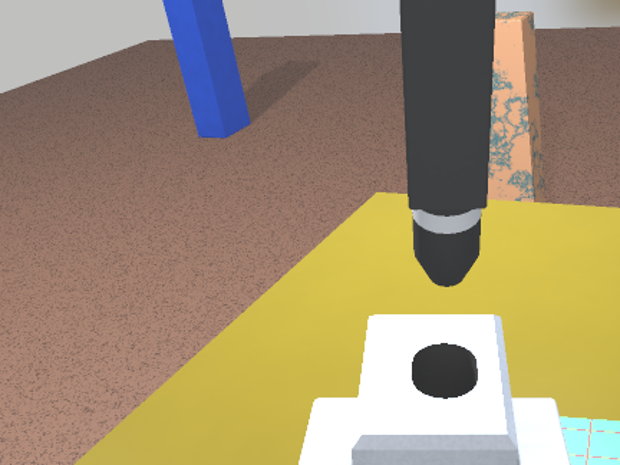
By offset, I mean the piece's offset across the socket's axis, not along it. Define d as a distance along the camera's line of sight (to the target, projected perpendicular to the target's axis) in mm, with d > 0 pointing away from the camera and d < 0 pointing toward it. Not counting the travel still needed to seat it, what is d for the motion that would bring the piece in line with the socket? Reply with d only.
5.0
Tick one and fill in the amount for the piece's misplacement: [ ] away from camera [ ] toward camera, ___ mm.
Toward camera, 5.0 mm
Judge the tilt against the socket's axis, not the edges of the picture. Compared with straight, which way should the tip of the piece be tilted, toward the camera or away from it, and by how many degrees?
Toward the camera, 13°
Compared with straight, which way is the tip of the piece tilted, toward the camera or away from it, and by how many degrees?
Away from the camera, 13°
